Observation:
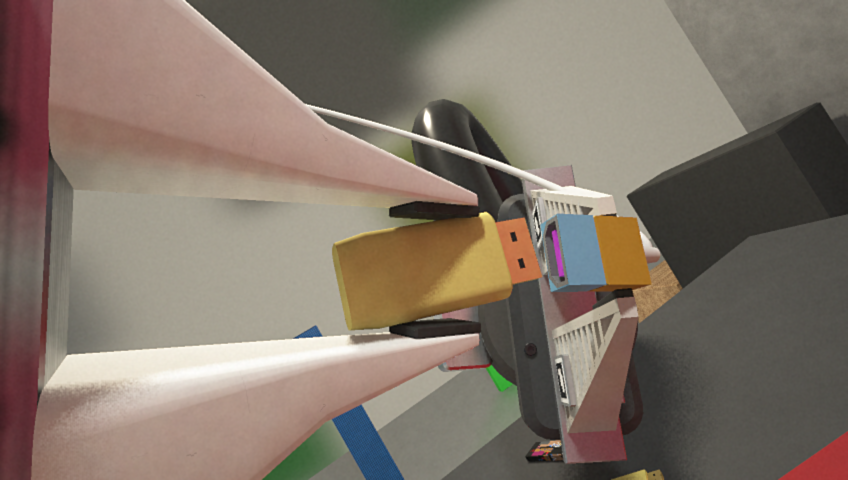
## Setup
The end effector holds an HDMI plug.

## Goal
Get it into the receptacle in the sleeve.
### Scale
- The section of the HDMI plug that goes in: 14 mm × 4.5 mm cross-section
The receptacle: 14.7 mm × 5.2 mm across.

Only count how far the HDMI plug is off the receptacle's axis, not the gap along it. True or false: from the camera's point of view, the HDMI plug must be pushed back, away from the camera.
True
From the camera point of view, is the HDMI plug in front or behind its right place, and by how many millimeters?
In front, 2.4 mm
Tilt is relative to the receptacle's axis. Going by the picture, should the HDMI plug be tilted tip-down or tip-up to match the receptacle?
tip-down
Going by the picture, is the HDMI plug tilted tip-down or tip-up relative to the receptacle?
tip-up
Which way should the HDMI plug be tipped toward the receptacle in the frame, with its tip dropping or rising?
dropping
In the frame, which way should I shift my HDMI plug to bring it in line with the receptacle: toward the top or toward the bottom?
bottom
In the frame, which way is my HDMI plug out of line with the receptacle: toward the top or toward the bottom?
top
